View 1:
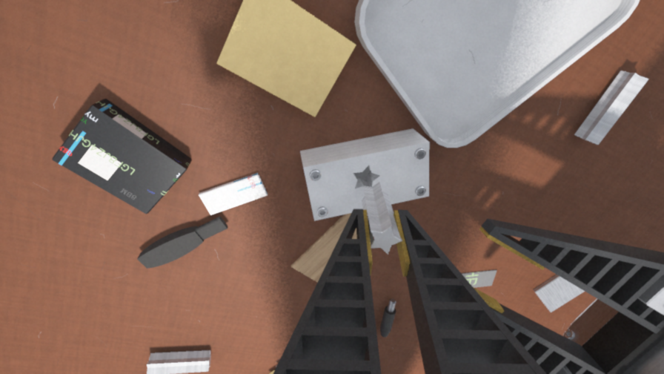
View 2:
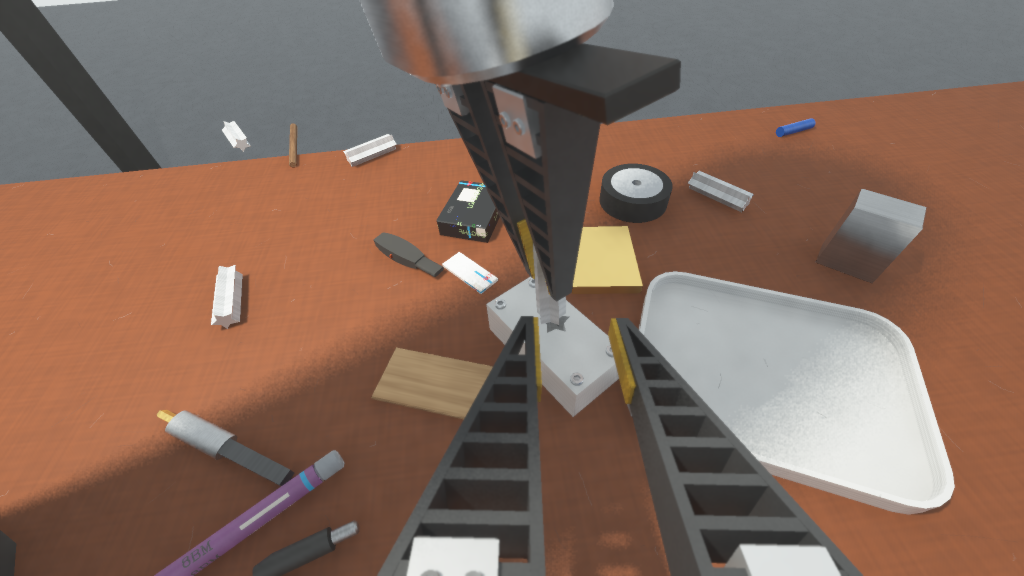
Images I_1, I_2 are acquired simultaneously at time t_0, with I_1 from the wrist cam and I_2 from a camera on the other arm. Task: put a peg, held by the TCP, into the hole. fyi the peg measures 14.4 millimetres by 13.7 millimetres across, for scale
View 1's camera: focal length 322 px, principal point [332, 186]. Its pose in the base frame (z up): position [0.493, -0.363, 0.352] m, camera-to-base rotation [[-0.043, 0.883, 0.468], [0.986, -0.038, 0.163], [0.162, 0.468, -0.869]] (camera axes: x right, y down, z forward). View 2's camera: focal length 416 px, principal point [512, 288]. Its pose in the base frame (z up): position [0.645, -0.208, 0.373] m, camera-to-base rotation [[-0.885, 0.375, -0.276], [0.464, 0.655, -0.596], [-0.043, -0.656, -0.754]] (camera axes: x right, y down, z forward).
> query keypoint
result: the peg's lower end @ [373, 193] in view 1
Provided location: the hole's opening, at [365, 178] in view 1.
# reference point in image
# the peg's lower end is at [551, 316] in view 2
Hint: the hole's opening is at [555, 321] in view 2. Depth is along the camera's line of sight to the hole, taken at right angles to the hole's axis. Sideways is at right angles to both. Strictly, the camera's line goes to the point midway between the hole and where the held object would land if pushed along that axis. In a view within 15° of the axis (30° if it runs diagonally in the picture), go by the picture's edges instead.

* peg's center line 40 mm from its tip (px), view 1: [383, 236]
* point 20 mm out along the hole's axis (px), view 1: [375, 196]
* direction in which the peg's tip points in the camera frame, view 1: [0.01, -0.43, 0.90]
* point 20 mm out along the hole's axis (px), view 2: [556, 296]
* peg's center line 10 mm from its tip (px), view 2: [550, 301]
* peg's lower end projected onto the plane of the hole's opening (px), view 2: [550, 327]
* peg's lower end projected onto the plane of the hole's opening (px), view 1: [369, 185]
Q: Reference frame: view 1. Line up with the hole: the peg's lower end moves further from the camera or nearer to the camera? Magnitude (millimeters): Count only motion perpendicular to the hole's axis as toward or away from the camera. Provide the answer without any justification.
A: nearer, 4.7 mm
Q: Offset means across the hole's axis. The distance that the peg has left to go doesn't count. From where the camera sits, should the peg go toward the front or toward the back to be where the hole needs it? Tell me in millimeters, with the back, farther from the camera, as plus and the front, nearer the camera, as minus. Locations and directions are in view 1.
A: -4.7 mm
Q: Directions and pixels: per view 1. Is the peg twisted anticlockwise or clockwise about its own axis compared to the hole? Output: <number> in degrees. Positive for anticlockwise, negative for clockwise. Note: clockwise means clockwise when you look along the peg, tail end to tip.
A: -11
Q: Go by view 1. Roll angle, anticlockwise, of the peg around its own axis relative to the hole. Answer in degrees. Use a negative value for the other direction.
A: -11
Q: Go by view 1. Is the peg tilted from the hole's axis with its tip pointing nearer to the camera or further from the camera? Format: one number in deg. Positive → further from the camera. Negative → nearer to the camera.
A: 7
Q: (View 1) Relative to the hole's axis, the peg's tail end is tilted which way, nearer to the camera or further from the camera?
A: nearer
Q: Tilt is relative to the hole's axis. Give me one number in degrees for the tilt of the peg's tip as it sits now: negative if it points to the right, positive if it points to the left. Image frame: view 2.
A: -4°
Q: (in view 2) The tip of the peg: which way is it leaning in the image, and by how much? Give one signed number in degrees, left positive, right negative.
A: -4°
